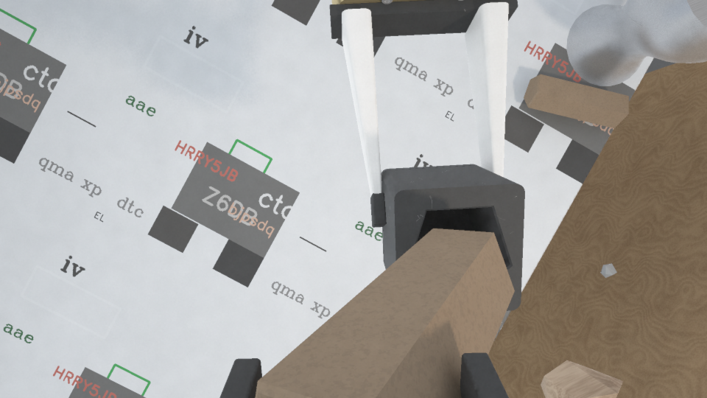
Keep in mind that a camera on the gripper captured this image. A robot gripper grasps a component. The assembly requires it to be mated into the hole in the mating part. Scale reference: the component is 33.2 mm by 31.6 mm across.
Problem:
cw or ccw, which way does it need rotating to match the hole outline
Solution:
cw
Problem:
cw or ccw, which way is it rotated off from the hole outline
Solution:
ccw
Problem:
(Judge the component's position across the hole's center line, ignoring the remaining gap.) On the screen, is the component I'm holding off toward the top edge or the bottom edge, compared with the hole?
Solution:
bottom
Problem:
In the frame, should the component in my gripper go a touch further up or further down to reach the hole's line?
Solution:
up
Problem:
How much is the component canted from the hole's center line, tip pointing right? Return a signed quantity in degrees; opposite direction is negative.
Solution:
31
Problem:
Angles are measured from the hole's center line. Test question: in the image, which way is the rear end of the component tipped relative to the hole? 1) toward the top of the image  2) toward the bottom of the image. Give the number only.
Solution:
2
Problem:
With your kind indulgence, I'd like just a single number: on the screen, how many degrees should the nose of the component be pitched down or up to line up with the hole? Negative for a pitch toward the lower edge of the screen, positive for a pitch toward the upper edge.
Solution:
-2°
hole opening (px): (459, 252)
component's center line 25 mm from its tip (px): (442, 298)
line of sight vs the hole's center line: 25 deg
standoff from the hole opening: 11.3 mm
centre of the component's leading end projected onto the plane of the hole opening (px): (455, 257)
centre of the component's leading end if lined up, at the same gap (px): (468, 263)
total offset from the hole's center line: 2.2 mm
